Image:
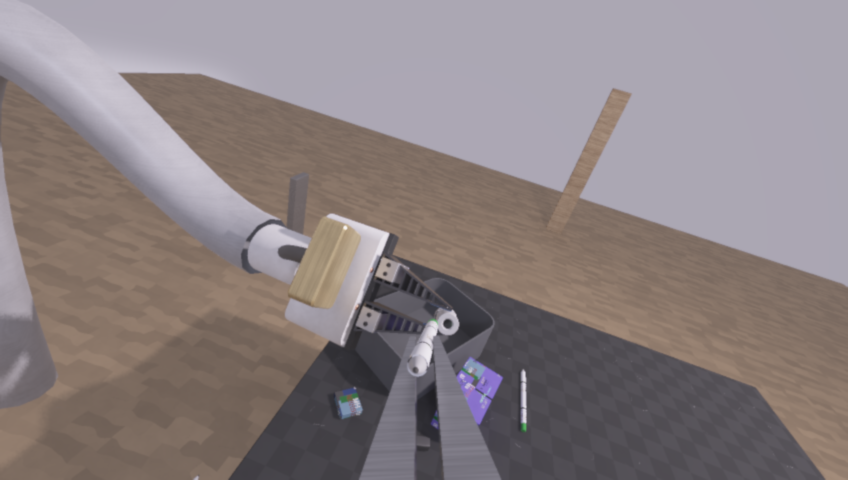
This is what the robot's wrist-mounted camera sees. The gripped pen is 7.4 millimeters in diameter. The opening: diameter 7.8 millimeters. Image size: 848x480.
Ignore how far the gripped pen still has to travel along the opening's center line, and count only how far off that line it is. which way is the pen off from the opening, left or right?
left
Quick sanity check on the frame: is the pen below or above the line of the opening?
Above
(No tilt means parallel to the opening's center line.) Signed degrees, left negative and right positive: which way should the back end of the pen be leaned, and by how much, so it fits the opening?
+3°
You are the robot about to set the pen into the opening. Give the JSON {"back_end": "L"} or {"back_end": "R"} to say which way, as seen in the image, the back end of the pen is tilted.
{"back_end": "L"}
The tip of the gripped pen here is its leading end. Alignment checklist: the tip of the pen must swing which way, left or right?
left
